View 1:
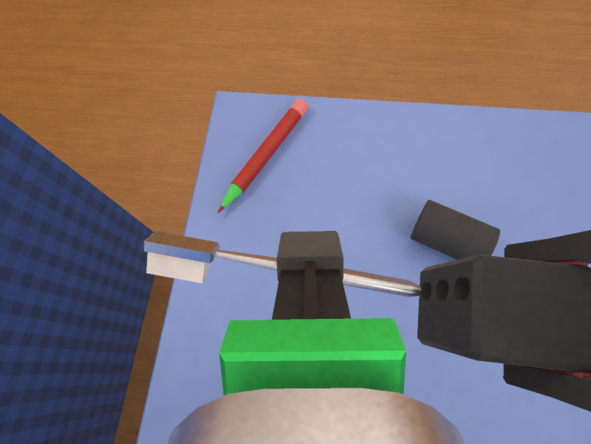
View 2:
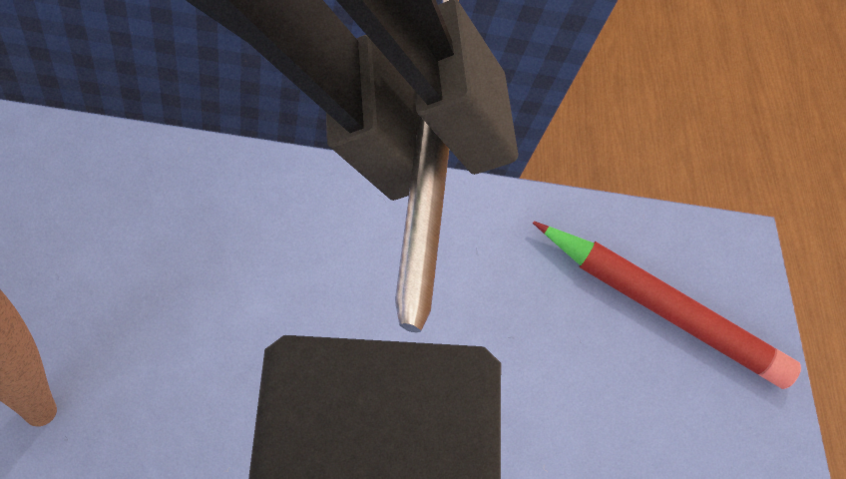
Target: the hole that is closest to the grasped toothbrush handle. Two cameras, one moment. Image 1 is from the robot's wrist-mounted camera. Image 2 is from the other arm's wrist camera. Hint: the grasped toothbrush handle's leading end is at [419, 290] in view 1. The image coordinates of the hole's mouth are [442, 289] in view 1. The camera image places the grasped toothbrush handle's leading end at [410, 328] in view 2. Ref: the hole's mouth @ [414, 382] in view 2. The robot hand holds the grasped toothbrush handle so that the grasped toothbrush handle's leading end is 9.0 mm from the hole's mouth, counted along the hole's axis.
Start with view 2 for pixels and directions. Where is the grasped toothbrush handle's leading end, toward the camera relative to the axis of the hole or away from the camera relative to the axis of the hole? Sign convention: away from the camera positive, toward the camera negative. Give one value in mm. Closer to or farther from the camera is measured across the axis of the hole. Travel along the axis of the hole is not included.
-1

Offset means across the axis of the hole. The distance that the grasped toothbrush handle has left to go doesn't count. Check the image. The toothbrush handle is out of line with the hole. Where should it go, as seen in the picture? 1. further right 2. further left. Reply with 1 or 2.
1

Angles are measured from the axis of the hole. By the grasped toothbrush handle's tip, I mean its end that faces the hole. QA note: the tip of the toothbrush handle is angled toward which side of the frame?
Left

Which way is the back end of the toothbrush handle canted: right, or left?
It's canted right.

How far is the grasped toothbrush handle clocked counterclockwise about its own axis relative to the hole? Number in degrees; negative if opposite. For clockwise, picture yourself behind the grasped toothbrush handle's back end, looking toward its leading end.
-29
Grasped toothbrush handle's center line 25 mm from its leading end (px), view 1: [353, 278]
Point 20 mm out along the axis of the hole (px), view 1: [389, 283]
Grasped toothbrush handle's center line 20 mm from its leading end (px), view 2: [423, 221]
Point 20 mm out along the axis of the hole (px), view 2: [420, 270]
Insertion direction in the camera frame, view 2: [-0.04, 0.92, -0.39]
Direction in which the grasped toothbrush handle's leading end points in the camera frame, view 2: [-0.11, 0.91, -0.39]
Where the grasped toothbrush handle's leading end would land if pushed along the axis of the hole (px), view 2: [407, 380]
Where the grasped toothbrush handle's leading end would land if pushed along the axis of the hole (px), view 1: [443, 293]
